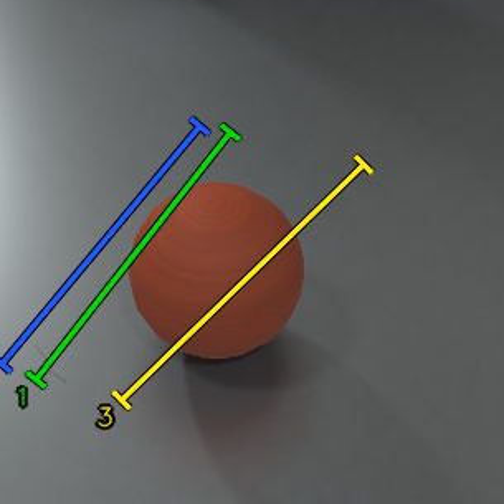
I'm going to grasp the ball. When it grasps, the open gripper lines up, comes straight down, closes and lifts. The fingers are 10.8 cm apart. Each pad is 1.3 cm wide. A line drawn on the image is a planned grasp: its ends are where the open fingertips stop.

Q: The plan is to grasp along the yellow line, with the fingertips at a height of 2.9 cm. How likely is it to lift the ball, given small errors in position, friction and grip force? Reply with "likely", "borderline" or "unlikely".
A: likely
